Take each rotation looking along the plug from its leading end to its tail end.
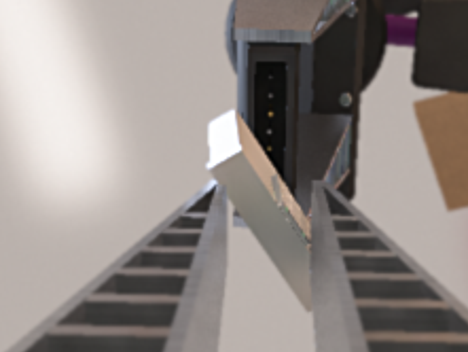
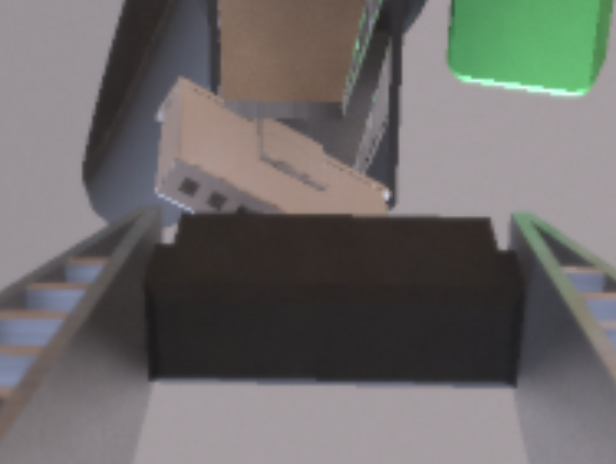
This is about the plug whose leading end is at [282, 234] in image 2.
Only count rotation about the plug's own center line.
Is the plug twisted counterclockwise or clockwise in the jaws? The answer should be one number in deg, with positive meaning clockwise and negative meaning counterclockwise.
+31.4
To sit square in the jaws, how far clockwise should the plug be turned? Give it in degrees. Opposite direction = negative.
-31.4
